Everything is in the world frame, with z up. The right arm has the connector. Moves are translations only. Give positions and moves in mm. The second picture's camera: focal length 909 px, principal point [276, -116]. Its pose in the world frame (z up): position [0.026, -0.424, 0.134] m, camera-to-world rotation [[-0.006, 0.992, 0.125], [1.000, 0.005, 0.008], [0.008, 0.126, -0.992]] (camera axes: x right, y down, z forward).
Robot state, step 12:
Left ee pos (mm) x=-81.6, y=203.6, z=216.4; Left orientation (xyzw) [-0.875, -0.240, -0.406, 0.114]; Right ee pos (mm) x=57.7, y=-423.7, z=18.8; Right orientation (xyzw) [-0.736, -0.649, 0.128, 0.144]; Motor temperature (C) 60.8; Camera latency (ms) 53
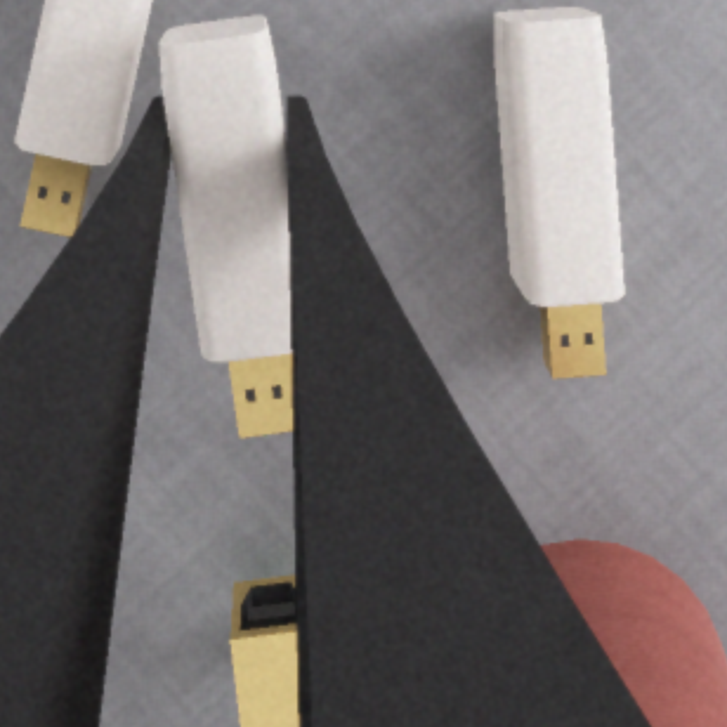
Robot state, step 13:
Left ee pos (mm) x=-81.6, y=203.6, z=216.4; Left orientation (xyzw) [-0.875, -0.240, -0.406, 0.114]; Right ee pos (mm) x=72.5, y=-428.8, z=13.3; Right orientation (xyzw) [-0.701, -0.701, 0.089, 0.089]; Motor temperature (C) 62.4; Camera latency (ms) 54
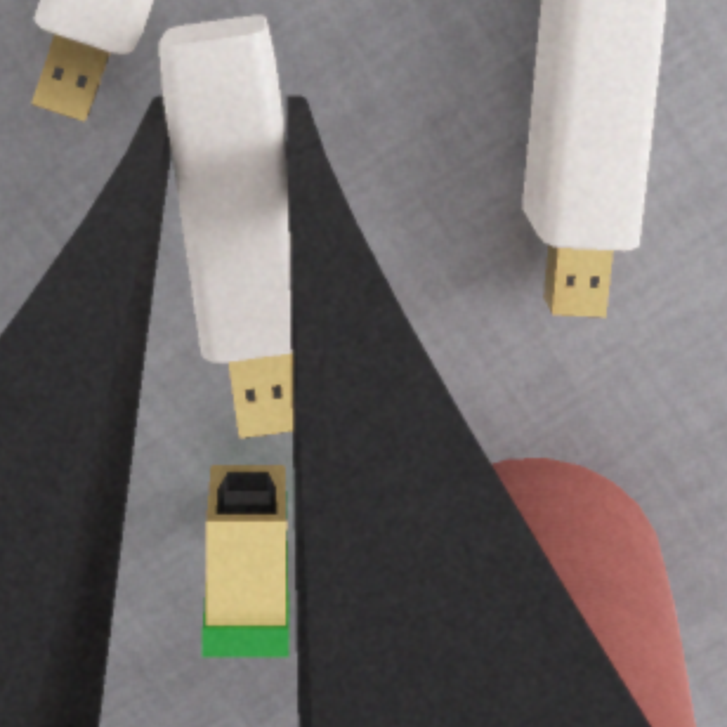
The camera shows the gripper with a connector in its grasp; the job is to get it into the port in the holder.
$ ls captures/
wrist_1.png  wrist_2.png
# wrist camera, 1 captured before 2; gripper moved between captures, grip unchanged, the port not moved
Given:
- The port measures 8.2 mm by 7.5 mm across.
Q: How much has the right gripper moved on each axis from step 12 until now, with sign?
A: x=14.8, y=-5.1, z=-5.5
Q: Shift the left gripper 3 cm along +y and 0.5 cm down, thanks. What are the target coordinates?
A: x=-81.6, y=233.6, z=211.4
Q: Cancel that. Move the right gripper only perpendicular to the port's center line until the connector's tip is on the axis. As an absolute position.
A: x=72.5, y=-431.9, z=11.2
